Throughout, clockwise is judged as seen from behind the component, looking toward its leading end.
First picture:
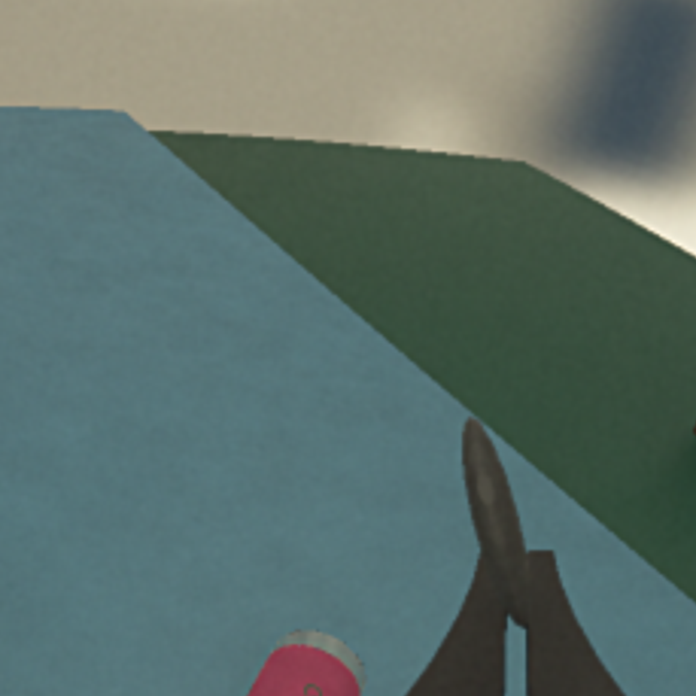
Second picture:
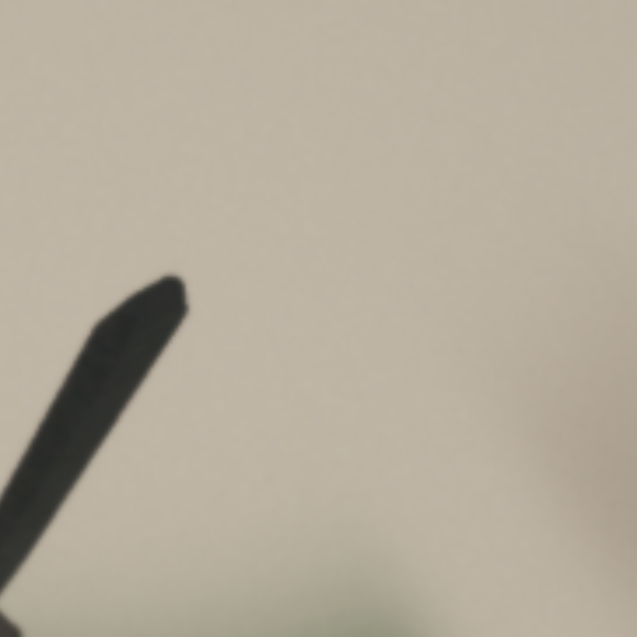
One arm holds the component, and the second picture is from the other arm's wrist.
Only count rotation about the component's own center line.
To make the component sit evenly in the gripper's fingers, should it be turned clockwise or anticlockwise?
Clockwise
